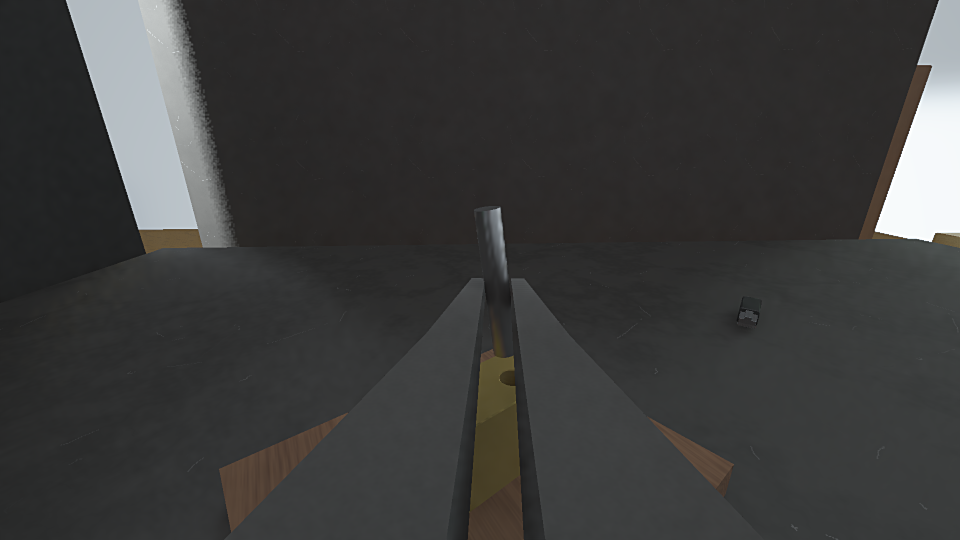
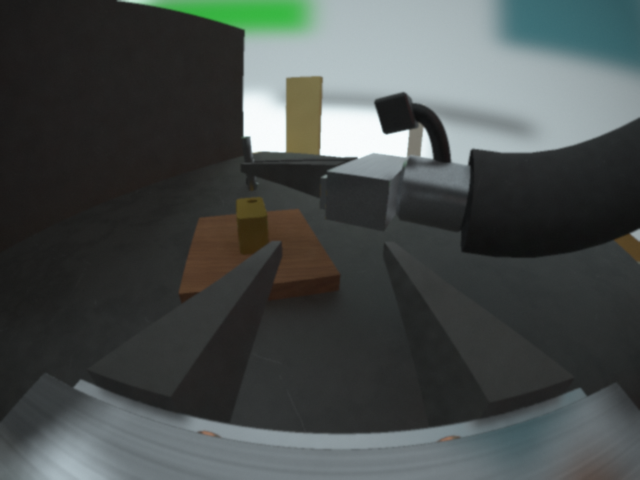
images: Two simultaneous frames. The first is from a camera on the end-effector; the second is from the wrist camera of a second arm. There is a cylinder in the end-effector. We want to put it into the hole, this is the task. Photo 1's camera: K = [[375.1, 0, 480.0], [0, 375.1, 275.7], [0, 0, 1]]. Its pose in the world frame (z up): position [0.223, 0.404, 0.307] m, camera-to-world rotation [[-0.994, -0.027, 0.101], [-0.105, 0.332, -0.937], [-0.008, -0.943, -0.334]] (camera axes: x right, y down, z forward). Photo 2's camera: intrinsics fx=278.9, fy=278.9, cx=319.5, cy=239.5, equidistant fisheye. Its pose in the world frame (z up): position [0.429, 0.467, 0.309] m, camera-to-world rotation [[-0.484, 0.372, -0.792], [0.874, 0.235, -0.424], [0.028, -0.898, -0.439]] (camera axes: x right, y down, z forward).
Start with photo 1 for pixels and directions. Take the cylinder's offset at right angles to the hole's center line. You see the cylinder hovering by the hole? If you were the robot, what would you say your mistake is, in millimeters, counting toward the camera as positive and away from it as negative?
+5 mm

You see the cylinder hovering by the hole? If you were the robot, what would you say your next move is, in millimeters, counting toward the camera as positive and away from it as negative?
-5 mm

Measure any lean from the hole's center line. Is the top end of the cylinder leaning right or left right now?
Left

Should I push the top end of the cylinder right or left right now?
Right
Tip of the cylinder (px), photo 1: (505, 351)
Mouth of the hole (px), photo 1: (513, 377)
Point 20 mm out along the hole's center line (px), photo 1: (514, 332)
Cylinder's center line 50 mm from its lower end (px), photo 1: (488, 220)
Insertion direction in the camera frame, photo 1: [0.01, 0.94, 0.33]
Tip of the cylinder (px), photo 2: (252, 189)
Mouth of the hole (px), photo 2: (252, 201)
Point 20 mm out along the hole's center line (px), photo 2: (251, 182)
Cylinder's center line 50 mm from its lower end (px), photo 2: (246, 141)
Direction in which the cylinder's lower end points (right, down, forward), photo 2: [0.02, 0.84, 0.54]
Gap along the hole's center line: 14 mm
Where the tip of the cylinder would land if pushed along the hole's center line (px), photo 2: (253, 202)
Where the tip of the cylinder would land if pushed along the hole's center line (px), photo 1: (504, 383)
